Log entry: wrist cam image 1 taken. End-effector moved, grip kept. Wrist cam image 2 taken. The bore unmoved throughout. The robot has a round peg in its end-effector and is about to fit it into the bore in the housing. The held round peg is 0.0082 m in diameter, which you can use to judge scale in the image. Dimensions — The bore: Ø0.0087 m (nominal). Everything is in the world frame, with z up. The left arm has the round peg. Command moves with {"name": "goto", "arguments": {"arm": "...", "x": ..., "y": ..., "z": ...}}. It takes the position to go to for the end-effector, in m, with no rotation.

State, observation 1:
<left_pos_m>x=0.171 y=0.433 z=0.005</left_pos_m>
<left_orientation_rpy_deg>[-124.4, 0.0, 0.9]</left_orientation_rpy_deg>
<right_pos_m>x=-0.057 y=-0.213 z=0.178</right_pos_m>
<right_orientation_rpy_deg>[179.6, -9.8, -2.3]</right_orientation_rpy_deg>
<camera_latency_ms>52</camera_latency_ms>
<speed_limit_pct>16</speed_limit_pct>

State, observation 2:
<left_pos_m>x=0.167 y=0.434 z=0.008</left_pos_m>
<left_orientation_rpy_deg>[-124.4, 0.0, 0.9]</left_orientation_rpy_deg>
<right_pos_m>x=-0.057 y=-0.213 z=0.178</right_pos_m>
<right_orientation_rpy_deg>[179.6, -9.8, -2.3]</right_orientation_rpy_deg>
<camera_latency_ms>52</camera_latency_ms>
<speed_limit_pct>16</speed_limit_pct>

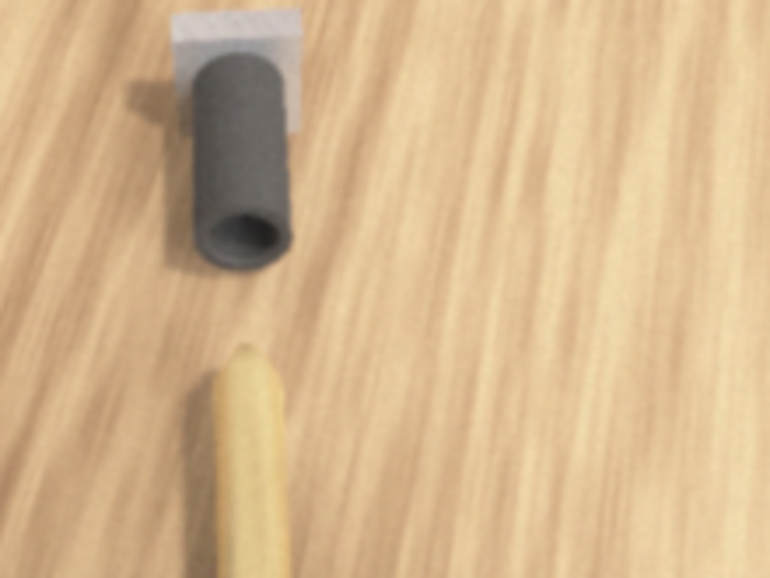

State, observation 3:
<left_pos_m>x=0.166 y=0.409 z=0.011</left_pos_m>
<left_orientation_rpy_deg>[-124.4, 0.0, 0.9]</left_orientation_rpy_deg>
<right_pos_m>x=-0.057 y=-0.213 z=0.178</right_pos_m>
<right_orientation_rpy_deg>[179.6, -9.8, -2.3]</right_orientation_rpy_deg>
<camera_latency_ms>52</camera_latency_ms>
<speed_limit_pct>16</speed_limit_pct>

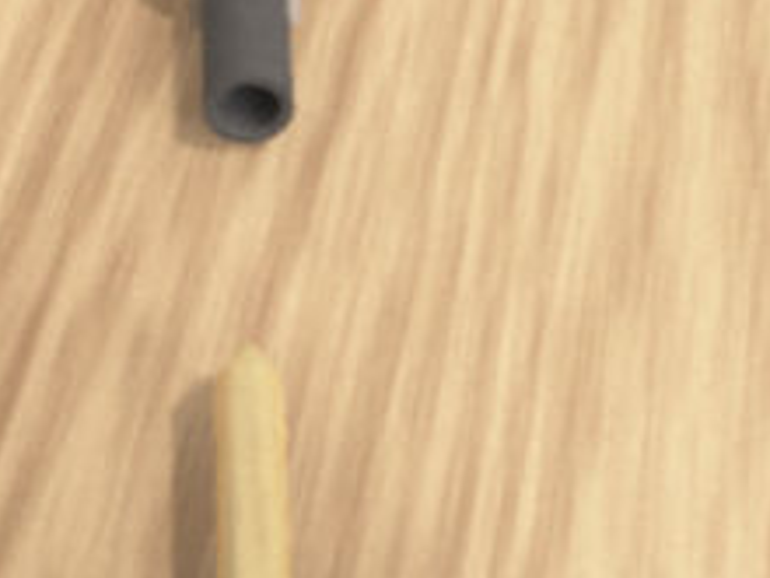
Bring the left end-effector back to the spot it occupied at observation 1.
{"name": "goto", "arguments": {"arm": "left", "x": 0.171, "y": 0.433, "z": 0.005}}

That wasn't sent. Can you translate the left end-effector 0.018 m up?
{"name": "goto", "arguments": {"arm": "left", "x": 0.166, "y": 0.409, "z": 0.029}}
